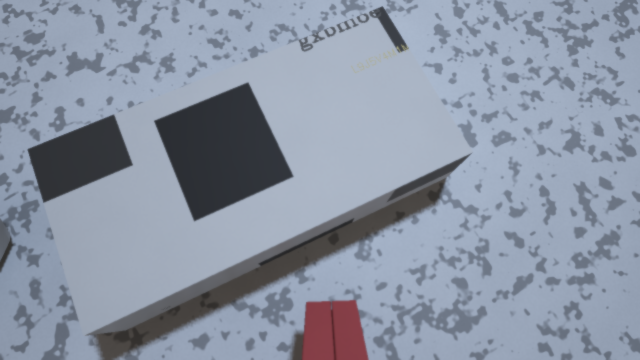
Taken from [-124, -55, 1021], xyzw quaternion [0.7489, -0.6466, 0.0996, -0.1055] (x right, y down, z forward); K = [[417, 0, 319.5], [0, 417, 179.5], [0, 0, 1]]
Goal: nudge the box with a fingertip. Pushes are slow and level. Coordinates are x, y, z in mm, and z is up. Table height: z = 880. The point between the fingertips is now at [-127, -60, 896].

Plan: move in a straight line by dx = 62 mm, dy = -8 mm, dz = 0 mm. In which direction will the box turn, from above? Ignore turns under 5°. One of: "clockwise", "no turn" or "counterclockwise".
counterclockwise

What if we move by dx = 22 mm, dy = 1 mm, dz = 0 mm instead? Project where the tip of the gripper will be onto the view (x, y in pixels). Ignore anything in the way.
[337, 241]

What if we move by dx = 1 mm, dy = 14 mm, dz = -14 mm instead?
[285, 304]

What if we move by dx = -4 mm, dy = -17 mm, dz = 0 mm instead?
[387, 340]

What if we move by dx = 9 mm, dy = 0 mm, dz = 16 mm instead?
[338, 282]
